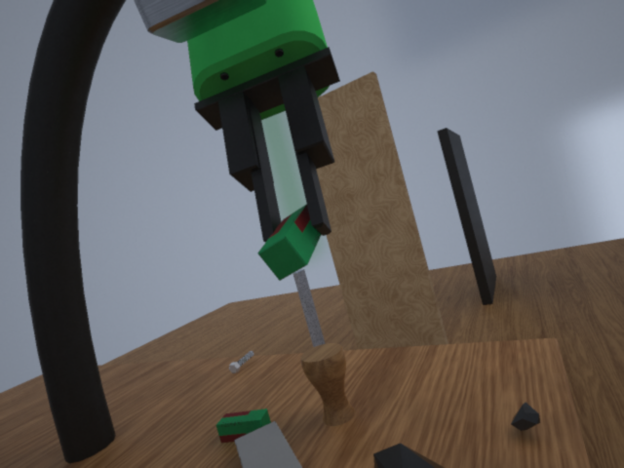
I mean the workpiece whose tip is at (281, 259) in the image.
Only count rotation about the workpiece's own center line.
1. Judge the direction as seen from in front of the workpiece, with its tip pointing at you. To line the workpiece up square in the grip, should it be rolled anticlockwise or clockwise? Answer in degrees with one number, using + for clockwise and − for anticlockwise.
+16
